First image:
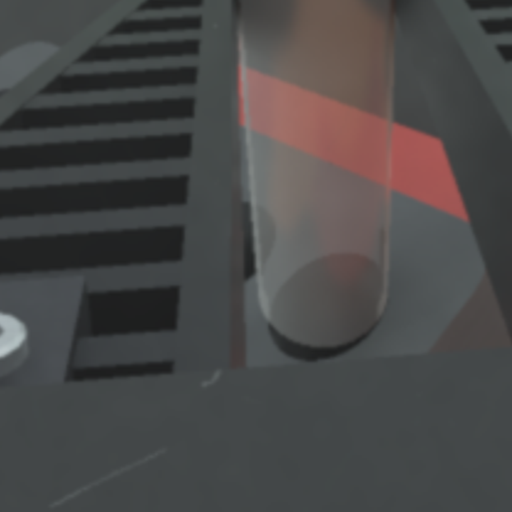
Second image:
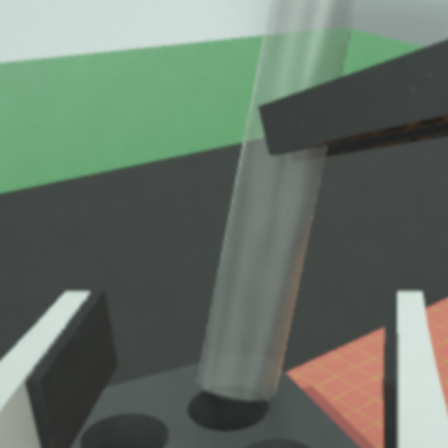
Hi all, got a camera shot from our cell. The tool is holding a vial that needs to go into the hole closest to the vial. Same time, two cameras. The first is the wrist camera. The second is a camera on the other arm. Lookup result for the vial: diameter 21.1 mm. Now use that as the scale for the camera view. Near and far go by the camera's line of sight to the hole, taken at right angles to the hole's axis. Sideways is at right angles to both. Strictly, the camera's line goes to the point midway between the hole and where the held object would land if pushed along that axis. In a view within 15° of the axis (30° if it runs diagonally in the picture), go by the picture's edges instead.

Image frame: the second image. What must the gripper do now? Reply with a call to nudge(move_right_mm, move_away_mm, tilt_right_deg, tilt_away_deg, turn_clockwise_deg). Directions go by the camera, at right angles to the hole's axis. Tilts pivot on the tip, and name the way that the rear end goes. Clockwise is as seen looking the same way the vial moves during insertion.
nudge(-2.0, -0.4, -12, -18, 0)
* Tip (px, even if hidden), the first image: (323, 293)
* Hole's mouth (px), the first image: (327, 305)
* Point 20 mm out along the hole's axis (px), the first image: (280, 229)
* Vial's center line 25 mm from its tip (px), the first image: (320, 196)
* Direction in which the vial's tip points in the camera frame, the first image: [0.02, 0.76, 0.65]
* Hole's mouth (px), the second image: (228, 407)
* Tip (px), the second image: (235, 391)
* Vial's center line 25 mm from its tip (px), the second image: (253, 300)
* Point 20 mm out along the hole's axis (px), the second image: (226, 343)
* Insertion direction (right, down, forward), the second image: [-0.07, 0.88, 0.47]
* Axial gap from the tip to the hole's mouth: 0.0049 m
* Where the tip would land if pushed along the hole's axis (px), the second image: (236, 406)
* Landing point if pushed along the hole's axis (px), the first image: (334, 311)

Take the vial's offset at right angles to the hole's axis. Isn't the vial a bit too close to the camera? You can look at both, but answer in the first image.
Yes

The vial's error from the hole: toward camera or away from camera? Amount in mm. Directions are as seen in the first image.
Toward camera, 2.0 mm.
